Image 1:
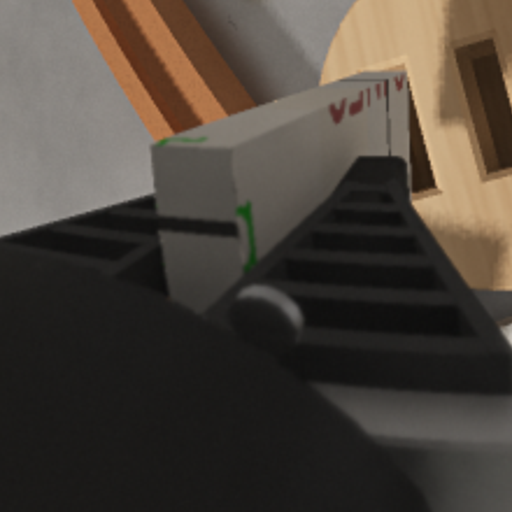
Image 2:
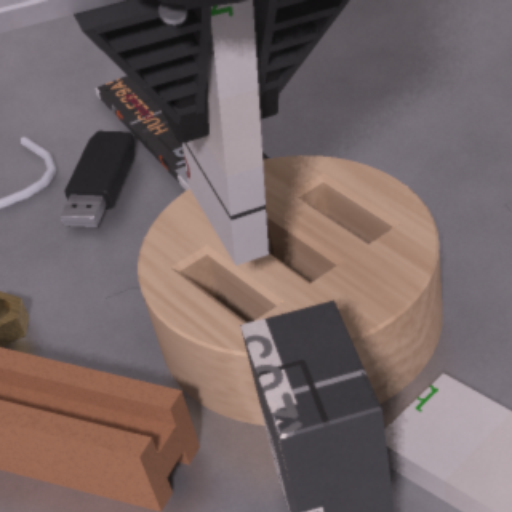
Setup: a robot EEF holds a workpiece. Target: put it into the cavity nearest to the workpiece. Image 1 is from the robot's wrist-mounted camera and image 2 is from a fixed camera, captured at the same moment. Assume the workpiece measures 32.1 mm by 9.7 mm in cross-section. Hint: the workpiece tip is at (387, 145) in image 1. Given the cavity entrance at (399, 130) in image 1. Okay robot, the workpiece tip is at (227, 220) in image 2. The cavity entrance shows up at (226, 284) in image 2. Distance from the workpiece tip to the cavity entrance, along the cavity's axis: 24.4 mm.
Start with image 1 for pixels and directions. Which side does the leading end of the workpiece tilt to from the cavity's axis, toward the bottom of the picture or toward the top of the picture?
up

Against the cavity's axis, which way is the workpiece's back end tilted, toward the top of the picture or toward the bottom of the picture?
down

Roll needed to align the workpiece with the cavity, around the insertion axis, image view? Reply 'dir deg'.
ccw 15.8

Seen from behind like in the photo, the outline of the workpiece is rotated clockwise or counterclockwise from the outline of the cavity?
clockwise

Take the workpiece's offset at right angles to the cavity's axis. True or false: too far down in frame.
True

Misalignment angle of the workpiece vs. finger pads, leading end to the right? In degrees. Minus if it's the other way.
-0.9

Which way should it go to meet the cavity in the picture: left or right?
Left

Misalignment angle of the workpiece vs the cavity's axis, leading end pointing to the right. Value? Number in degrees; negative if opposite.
-2.7

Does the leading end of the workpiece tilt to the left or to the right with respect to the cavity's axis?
left

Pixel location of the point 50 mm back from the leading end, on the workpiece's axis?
(310, 210)

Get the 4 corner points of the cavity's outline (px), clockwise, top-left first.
(364, 73), (402, 62), (435, 188), (397, 198)

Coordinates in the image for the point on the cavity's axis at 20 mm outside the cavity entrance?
(375, 130)

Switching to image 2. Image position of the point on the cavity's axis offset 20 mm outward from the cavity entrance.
(213, 231)

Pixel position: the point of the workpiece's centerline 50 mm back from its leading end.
(212, 75)

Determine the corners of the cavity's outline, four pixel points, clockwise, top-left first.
(178, 267), (205, 250), (275, 301), (247, 320)

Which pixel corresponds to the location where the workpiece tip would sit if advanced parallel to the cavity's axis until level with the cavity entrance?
(243, 285)

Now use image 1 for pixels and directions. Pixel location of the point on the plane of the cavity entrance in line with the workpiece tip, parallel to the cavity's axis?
(415, 143)

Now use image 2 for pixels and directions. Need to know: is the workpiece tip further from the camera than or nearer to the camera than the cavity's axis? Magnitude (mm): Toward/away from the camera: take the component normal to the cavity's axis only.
nearer, 2 mm

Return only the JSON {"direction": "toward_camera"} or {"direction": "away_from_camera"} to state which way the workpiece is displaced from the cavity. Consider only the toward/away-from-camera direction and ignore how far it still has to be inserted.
{"direction": "toward_camera"}
